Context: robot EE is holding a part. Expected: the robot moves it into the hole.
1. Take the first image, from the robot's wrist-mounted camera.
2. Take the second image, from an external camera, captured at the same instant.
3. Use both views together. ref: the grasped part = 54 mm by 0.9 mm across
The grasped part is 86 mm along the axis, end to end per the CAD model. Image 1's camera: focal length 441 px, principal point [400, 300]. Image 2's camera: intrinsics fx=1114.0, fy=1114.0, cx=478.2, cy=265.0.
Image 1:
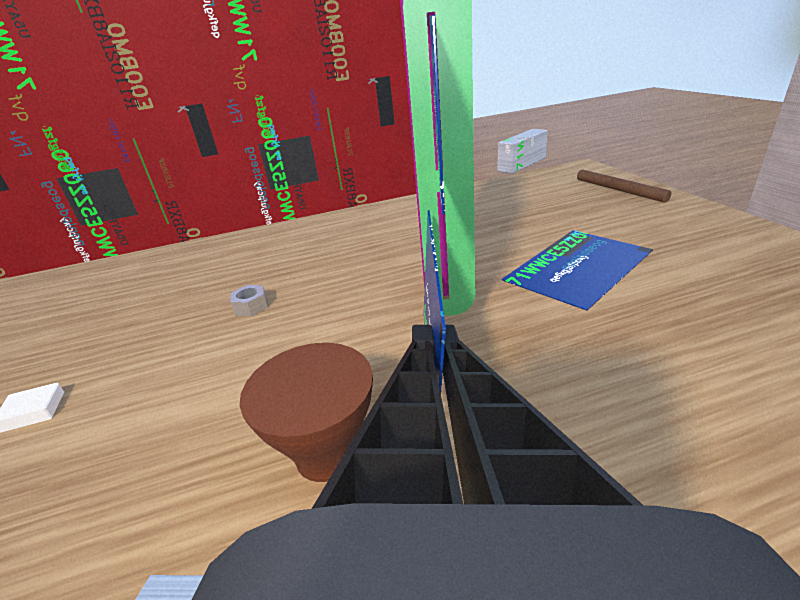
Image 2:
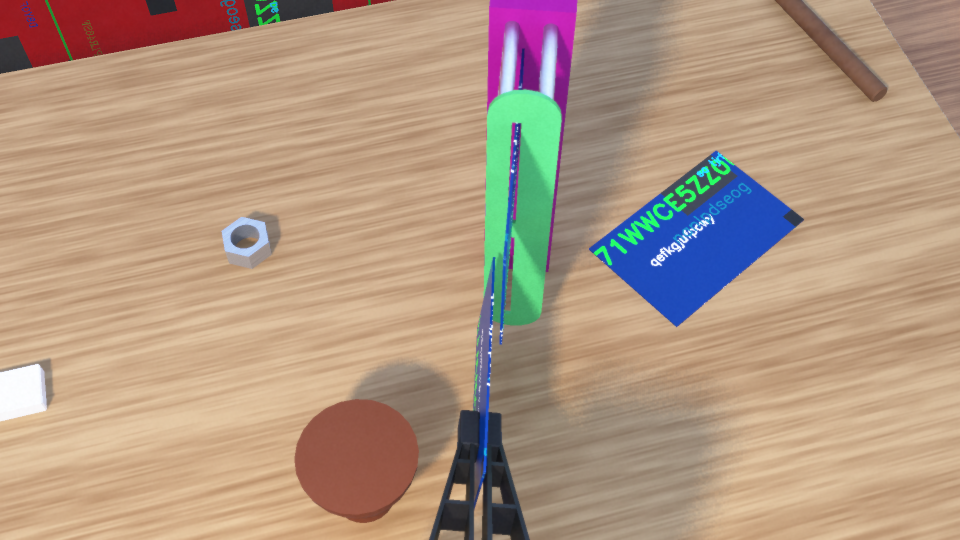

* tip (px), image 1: [426, 265]
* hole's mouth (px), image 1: [443, 250]
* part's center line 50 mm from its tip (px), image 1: [432, 330]
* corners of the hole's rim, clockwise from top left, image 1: [436, 191], [444, 191], [449, 300], [443, 301]
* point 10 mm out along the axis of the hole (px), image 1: [444, 260]
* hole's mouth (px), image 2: [508, 277]
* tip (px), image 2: [485, 293]
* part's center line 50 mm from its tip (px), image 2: [480, 408]
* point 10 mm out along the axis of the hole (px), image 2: [506, 299]
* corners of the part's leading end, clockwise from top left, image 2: [492, 258], [494, 258], [479, 325], [477, 325]
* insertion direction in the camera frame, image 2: [0.09, -0.83, 0.54]
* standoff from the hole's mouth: 5 mm
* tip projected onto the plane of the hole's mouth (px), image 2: [486, 282]
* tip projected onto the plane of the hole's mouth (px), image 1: [426, 260]
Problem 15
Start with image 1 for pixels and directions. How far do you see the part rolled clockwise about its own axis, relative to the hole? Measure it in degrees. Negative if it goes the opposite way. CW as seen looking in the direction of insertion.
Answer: 6
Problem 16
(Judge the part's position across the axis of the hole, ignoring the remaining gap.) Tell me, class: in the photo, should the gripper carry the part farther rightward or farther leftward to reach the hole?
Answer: It should carry it farther rightward.
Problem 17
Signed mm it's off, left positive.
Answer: 8 mm
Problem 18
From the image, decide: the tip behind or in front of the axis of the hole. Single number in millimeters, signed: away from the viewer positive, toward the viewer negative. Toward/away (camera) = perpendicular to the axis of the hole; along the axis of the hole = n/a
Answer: 5
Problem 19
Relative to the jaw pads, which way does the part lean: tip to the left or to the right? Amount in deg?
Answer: 0 degrees
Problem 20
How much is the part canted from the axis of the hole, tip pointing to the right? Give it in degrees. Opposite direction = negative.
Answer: -2
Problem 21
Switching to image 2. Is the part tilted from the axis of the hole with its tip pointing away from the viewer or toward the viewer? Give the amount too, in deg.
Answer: 0 degrees
